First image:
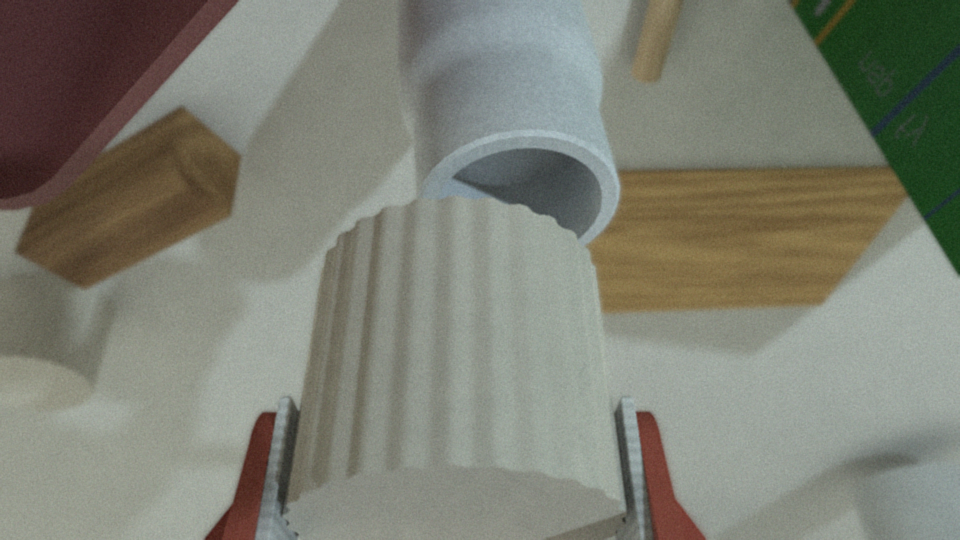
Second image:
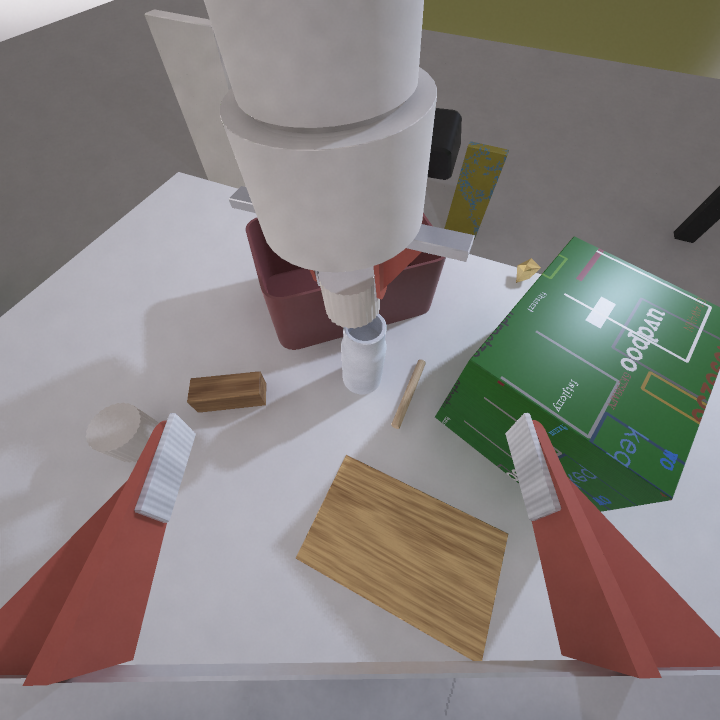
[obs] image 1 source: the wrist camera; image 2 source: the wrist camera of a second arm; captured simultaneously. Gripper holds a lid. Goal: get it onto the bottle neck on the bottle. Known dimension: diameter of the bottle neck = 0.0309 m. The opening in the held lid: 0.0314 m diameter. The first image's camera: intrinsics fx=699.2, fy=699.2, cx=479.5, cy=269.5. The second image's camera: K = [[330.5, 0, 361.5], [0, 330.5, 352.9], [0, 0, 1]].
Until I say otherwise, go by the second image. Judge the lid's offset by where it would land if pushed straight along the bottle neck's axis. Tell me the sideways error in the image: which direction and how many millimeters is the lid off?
Left, 8.6 mm

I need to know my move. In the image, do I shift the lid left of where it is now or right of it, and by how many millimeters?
Right of it, 8.6 mm

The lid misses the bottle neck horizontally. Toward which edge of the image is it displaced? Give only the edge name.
left

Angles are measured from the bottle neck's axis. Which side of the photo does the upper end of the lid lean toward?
The left.

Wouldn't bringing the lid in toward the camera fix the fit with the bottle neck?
Yes
